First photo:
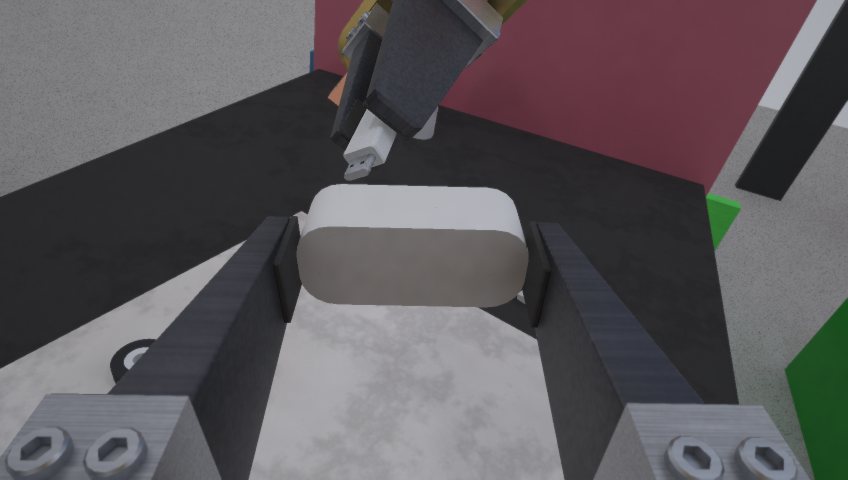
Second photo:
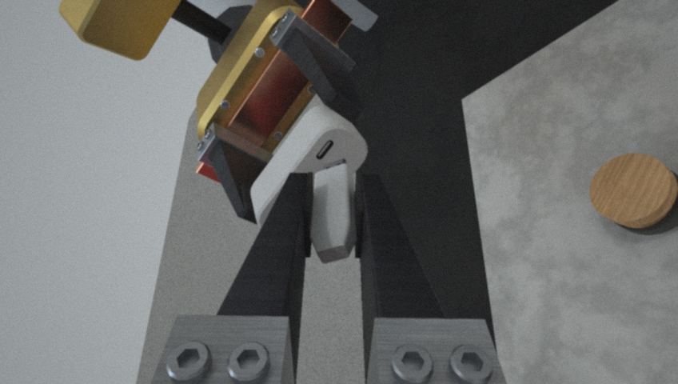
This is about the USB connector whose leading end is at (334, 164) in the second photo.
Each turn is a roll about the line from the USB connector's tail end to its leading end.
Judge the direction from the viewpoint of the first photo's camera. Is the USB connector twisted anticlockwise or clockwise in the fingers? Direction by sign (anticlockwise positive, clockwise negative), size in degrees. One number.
-22
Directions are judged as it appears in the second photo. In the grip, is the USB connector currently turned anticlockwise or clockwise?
Anticlockwise
